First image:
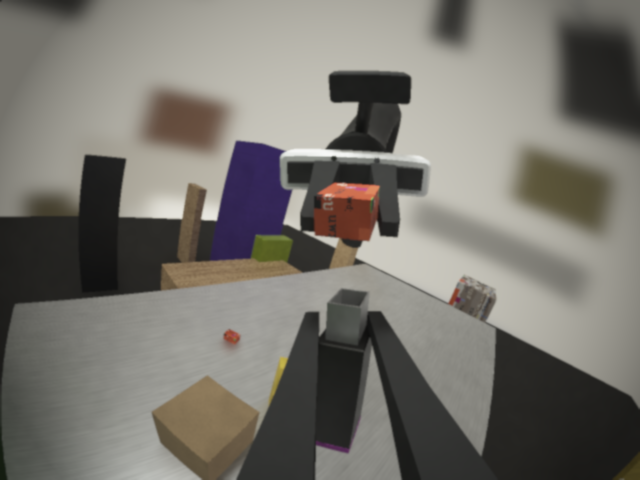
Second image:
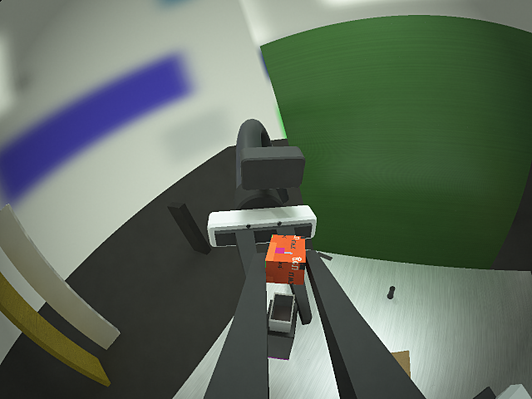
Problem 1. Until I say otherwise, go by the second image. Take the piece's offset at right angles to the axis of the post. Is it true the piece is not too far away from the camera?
No

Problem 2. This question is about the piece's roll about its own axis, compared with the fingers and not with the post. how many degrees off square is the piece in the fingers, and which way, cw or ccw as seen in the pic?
9° cw

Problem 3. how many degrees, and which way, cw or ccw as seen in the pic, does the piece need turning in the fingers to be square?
9° ccw

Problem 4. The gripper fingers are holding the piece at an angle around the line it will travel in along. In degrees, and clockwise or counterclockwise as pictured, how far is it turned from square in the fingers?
9 degrees, clockwise

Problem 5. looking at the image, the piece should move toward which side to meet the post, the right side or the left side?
the left side

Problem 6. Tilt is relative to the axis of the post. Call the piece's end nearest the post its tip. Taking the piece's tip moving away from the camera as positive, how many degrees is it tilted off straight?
-16°

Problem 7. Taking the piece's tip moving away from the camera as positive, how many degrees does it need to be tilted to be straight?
16°
